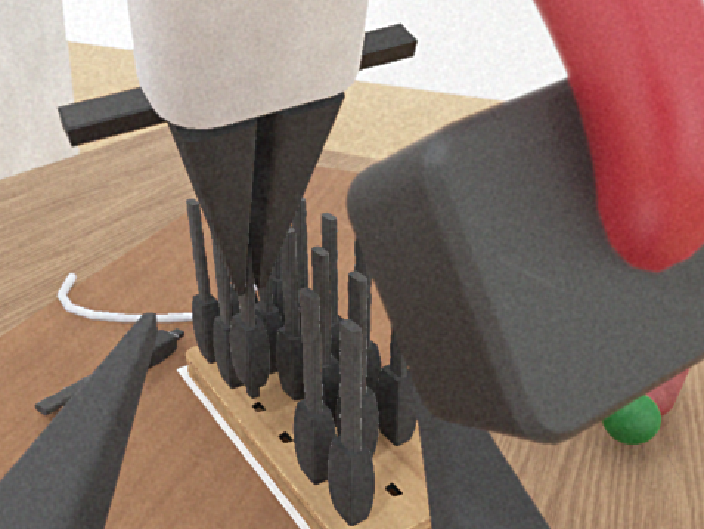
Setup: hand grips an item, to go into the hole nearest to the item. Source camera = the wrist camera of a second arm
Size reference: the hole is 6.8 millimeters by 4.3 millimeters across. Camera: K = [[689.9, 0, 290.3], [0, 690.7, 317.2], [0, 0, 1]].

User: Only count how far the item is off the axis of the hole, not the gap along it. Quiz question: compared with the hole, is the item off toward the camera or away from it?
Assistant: Toward it

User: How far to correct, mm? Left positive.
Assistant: -1.9 mm

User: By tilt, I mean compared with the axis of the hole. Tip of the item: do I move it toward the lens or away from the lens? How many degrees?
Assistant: Toward the lens, 7°

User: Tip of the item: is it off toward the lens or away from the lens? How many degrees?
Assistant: Away from the lens, 7°

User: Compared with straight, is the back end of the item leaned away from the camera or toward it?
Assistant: Toward the camera
